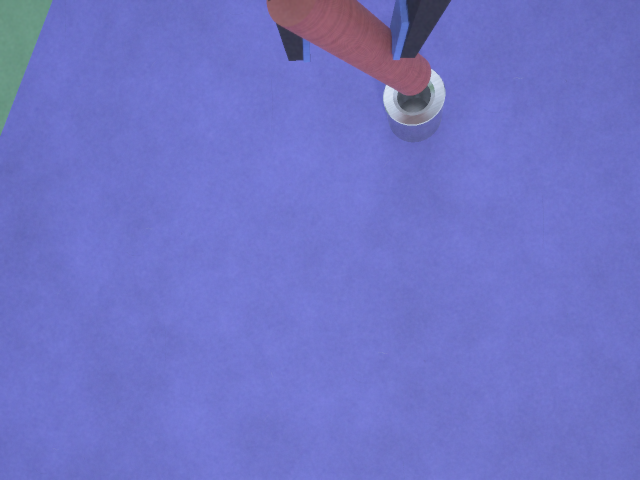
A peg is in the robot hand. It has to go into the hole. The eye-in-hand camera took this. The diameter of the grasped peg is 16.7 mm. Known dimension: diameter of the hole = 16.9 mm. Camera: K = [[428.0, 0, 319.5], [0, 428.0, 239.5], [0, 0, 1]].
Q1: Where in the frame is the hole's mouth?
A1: (413, 94)
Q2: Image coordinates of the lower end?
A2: (412, 75)
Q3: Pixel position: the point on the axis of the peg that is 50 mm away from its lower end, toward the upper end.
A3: (360, 39)
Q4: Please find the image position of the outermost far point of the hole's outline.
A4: (413, 78)
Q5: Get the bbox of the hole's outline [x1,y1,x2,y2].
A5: [396, 78, 430, 111]
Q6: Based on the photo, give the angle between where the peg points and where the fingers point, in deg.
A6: 38 deg
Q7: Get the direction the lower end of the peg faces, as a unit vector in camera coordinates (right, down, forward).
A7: [0.53, -0.08, 0.84]
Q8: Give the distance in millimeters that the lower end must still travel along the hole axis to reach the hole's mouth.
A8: 32.6 mm
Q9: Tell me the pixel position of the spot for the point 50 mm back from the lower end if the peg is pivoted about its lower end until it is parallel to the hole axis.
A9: (409, 14)
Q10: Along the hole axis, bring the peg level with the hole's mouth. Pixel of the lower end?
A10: (413, 100)
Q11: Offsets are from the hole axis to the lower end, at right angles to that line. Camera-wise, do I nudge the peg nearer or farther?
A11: farther
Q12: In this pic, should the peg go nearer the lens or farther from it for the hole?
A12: Farther
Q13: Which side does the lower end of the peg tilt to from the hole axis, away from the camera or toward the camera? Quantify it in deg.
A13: Away, 5 deg
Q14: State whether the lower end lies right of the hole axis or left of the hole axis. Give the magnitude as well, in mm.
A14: Left, 0.3 mm
